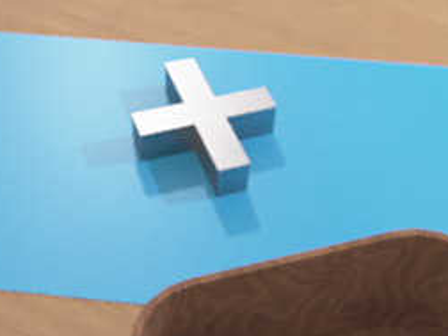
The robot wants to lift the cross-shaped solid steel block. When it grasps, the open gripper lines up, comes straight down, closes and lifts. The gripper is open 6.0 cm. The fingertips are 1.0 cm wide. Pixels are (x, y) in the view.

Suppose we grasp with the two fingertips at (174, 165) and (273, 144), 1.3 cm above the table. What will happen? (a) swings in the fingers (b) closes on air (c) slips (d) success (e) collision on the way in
d
